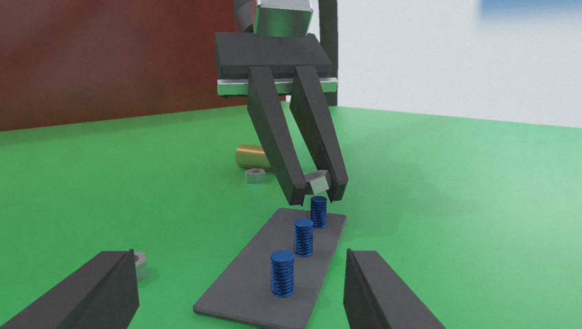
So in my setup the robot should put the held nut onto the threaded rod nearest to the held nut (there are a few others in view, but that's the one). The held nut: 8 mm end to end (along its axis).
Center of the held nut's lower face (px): (318, 188)
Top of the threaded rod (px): (318, 198)
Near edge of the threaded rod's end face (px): (318, 201)
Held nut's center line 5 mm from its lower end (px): (315, 181)
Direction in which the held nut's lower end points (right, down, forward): [0.33, 0.91, 0.24]
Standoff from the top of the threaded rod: 5 mm
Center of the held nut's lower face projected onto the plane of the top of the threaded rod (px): (317, 196)
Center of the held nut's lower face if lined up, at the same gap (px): (318, 190)
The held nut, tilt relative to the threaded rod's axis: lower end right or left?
Right
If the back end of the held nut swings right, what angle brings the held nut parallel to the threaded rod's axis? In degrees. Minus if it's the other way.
19
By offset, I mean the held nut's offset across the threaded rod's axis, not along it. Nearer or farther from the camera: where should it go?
nearer
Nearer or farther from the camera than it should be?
farther
